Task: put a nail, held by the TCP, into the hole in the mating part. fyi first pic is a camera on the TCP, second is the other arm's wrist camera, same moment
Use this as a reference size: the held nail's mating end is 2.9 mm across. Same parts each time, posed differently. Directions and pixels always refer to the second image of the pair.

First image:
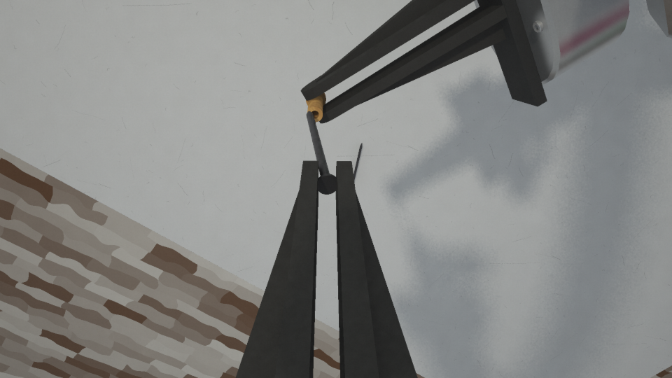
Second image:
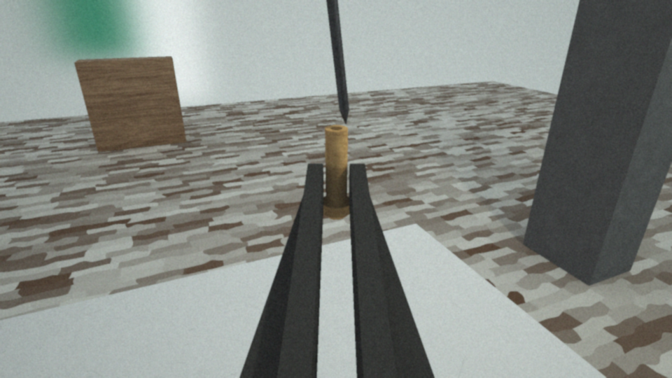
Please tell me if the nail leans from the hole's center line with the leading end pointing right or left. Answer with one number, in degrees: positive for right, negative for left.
7
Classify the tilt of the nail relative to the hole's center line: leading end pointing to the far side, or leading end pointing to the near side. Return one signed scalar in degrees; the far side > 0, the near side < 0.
4
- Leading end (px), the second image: [345, 123]
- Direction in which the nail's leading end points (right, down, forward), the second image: [0.12, 0.86, 0.50]

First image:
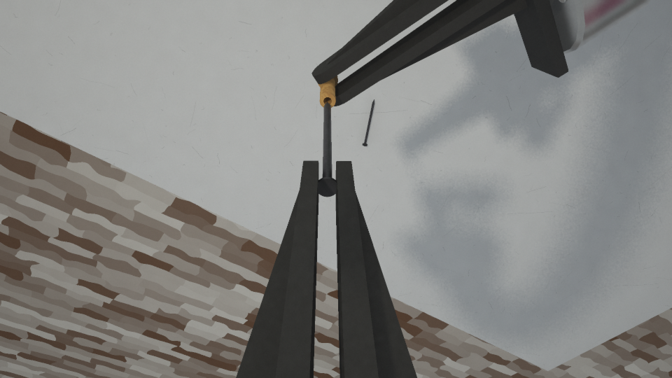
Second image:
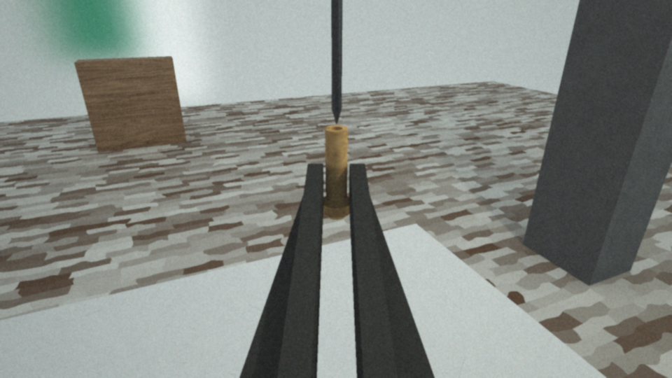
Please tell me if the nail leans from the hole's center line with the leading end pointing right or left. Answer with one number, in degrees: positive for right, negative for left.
0
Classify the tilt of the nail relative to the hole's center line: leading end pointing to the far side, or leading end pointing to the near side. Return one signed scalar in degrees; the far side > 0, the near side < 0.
0
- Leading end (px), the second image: [336, 123]
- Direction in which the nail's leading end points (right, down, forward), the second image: [0.00, 0.90, 0.43]

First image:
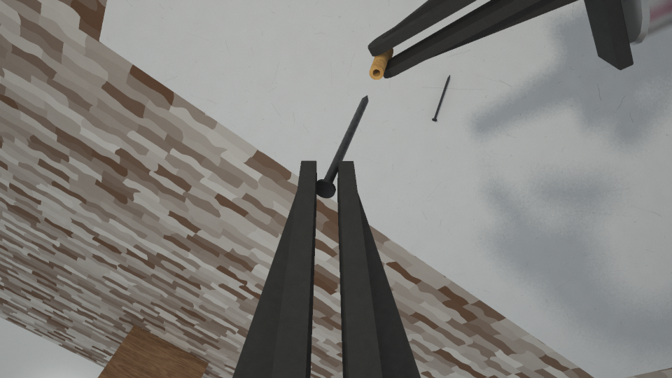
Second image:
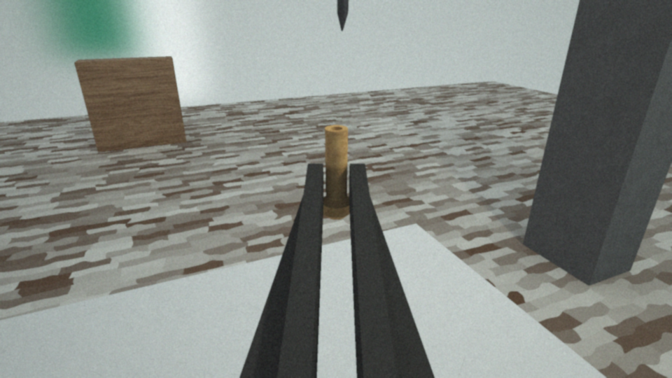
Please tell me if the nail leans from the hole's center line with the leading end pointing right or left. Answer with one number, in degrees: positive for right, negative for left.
-1
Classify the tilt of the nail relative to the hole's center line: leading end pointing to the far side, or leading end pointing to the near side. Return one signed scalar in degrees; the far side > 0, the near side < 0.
-2
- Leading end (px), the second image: [342, 31]
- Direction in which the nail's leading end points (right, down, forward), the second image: [-0.02, 0.92, 0.40]

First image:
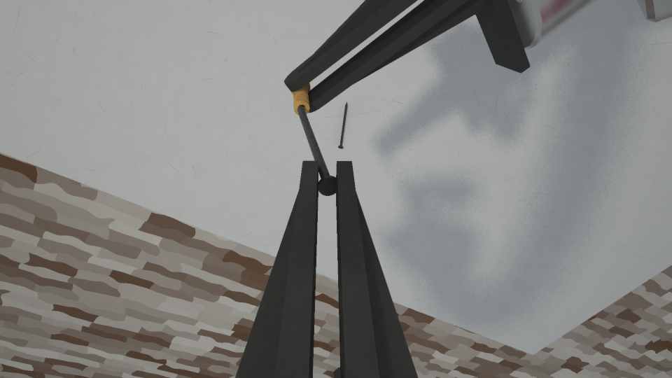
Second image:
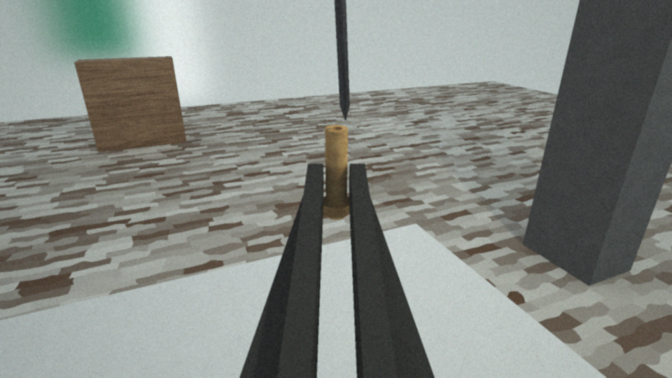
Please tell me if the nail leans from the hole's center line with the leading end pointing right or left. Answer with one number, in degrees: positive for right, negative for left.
3
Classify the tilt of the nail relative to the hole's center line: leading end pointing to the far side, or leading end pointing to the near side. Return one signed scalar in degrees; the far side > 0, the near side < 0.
6
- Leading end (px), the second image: [345, 120]
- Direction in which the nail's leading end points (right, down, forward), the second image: [0.06, 0.85, 0.53]
